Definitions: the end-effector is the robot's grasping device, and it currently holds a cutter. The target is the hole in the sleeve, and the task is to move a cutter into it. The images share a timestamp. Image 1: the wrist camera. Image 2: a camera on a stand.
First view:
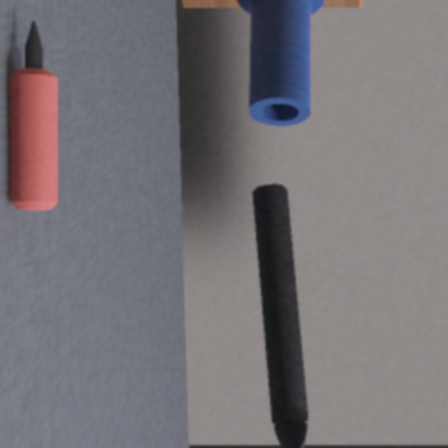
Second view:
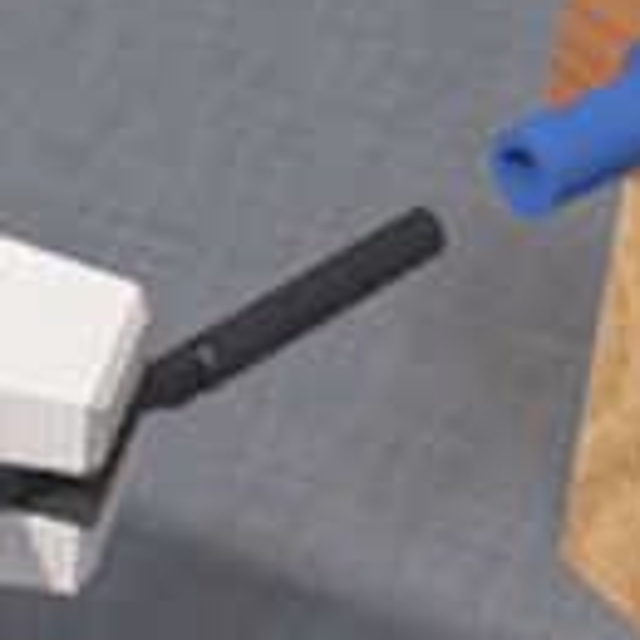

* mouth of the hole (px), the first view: x=279, y=112
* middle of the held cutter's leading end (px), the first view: x=269, y=187
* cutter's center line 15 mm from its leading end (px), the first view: x=280, y=309
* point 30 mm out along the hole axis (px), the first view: x=277, y=347
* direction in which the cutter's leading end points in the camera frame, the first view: [-0.09, -0.98, 0.18]
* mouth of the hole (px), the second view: x=522, y=173
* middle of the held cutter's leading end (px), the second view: x=428, y=229
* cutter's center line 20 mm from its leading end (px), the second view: x=266, y=326
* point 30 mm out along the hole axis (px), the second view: x=239, y=311
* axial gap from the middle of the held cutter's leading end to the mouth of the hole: 10.1 mm
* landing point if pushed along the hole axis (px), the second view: x=520, y=185
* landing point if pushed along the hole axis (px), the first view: x=270, y=112

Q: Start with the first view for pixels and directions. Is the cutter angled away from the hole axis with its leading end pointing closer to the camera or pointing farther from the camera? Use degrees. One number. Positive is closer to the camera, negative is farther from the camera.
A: +9

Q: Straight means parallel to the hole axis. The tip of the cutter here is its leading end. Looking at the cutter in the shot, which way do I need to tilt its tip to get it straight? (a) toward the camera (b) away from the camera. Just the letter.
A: b

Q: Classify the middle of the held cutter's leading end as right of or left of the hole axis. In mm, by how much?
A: 1.2 mm left

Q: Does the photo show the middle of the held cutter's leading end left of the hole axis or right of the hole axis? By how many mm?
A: 1.2 mm left

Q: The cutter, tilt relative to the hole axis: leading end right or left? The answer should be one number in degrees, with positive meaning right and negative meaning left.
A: -6

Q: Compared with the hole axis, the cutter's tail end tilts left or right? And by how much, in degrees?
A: 6° right

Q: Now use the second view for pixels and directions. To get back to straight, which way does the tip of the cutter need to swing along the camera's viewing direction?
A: Toward the camera

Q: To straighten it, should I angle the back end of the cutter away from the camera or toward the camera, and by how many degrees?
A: Away from the camera, 10 degrees
